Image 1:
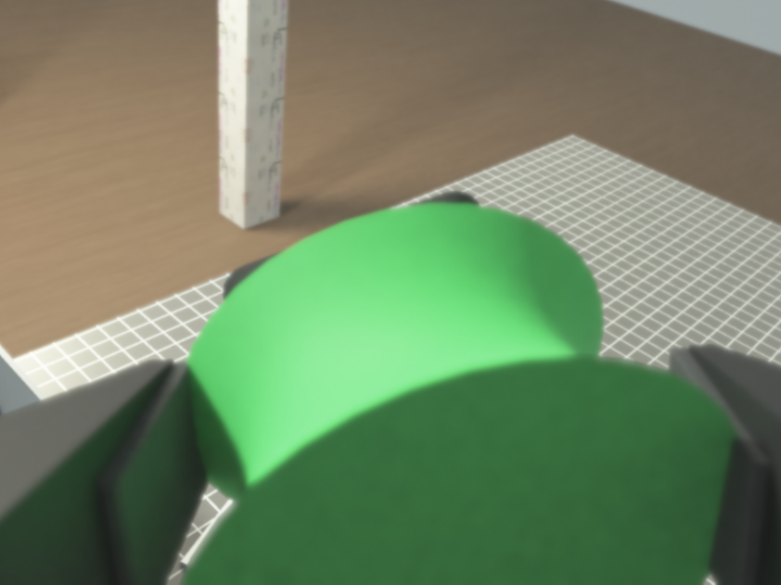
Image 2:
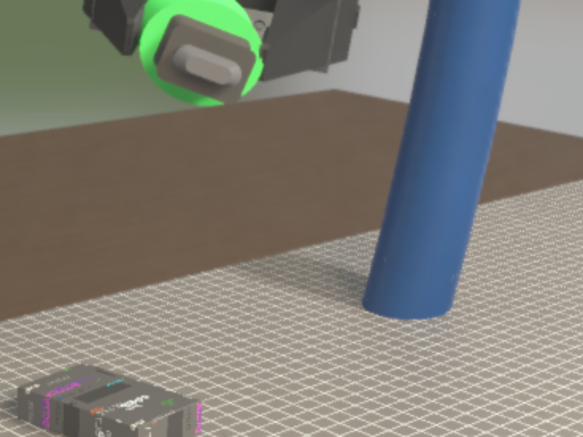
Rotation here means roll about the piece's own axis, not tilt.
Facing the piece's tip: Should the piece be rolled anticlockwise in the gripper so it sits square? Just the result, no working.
Yes
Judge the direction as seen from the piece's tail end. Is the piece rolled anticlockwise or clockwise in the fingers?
Anticlockwise
